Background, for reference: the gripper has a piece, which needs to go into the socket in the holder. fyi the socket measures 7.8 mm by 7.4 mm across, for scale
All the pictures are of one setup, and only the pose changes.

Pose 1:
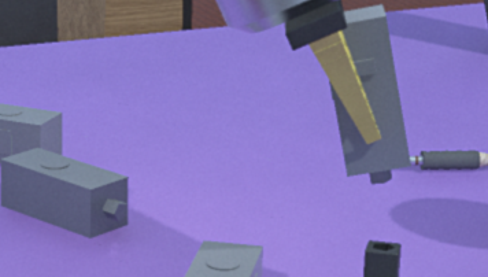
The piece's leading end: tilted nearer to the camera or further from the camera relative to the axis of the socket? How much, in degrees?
2.1° nearer
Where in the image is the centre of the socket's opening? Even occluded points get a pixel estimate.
(383,246)
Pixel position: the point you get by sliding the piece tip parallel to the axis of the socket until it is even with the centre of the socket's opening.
(375,251)
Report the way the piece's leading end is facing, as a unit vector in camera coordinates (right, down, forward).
[0.22, 0.95, 0.23]
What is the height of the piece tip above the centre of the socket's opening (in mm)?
24.5

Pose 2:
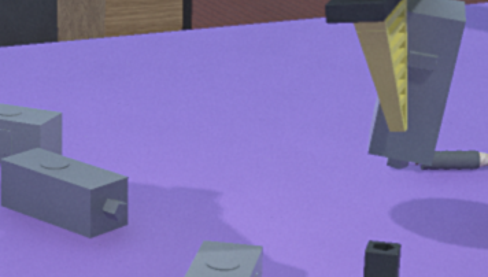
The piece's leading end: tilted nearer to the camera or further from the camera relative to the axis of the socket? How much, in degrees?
4.9° further
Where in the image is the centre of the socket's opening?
(383,246)
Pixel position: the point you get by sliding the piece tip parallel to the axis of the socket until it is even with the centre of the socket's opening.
(390,247)
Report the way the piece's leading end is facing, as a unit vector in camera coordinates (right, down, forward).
[-0.11, 0.90, 0.43]
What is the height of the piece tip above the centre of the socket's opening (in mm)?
28.8

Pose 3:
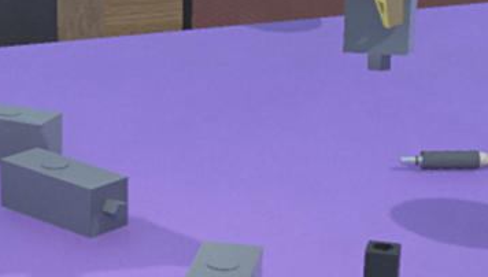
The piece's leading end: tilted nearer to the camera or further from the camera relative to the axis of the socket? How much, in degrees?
9.0° nearer
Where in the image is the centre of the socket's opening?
(383,246)
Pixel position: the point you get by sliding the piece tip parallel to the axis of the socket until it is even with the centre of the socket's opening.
(367,245)
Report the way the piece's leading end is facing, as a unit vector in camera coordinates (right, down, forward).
[-0.02, 0.98, 0.17]
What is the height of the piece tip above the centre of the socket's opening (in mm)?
60.4

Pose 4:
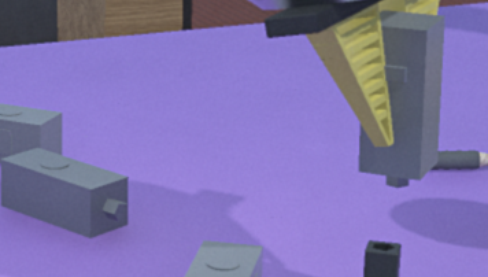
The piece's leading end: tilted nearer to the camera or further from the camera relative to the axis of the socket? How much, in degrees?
0.8° further
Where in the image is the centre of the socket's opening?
(383,246)
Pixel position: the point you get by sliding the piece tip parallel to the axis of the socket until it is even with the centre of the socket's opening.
(393,248)
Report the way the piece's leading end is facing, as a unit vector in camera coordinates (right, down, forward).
[0.04, 0.94, 0.33]
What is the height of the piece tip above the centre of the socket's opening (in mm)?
22.6

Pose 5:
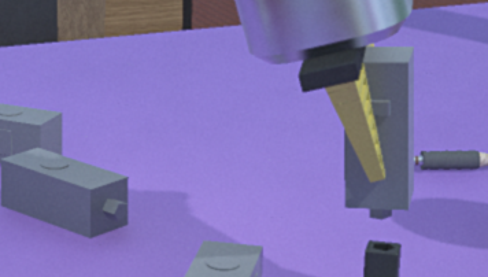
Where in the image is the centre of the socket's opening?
(383,246)
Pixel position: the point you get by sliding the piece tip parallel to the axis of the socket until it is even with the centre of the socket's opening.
(377,246)
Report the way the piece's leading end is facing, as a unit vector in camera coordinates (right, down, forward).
[0.07, 0.95, 0.31]
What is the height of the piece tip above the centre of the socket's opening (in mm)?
10.6

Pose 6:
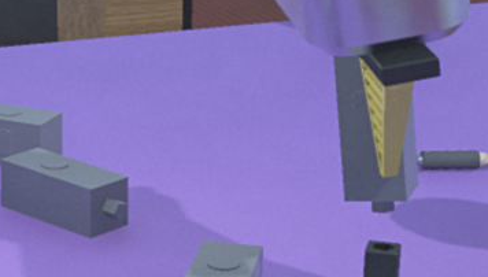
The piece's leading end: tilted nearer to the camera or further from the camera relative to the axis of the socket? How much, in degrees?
3.5° nearer
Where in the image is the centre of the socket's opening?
(383,246)
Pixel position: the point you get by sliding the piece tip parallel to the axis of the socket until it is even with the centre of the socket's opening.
(380,243)
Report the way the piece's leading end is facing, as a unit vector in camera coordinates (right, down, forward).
[0.12, 0.96, 0.24]
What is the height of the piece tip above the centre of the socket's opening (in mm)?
11.8

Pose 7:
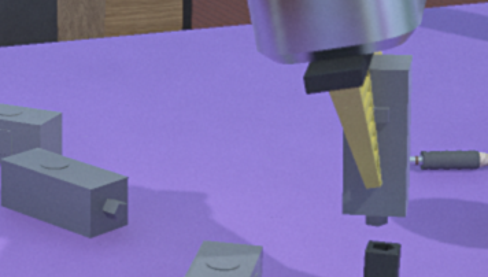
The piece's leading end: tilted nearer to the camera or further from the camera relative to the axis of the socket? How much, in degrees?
0.4° nearer
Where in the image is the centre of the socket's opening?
(383,246)
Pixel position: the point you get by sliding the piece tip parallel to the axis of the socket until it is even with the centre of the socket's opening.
(374,244)
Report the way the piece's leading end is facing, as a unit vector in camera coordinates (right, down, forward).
[0.05, 0.95, 0.31]
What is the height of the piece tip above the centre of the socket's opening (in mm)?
7.4

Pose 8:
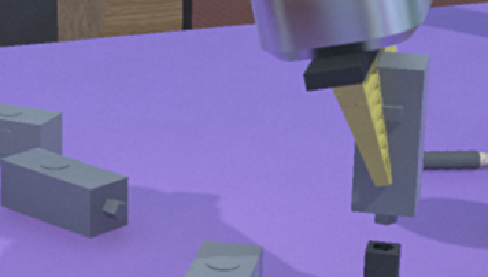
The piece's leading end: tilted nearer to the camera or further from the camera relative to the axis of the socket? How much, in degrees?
0.0°
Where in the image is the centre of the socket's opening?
(383,246)
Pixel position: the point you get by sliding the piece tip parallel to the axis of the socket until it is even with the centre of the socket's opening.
(383,246)
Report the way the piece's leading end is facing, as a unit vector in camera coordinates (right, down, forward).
[0.01, 0.95, 0.32]
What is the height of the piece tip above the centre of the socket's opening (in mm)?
8.9
